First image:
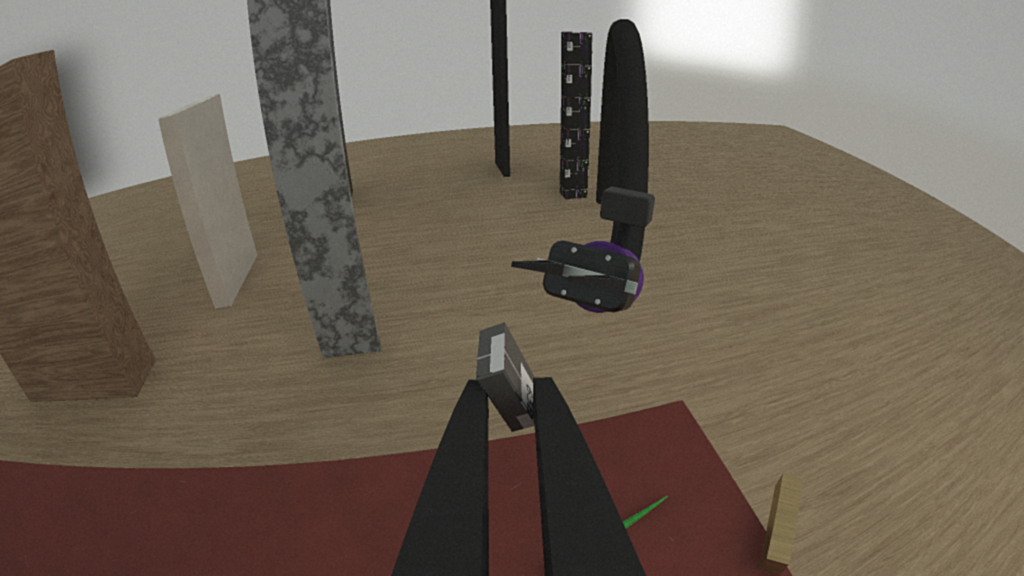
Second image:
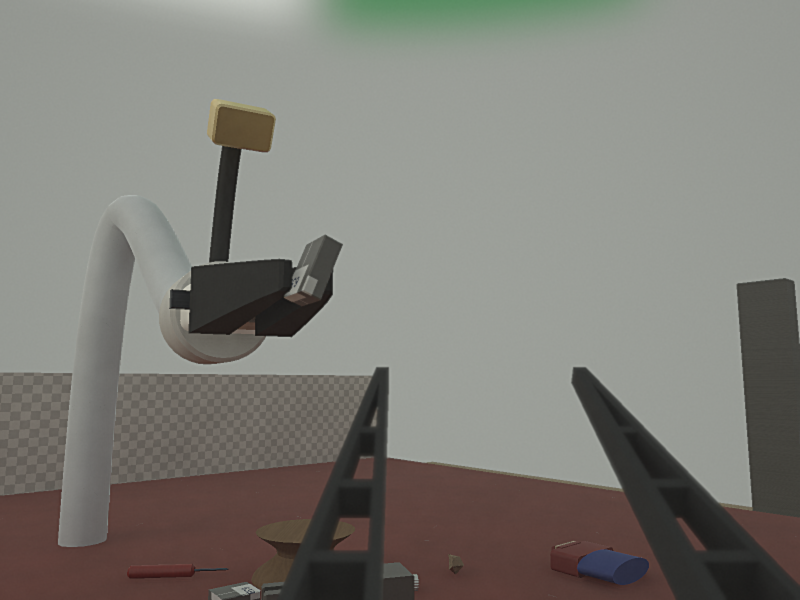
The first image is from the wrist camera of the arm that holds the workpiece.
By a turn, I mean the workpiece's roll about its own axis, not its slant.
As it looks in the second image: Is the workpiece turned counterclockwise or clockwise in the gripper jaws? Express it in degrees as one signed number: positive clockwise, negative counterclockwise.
21.9
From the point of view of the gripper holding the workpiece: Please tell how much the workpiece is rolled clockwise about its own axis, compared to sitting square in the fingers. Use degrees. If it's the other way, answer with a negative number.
-21.9
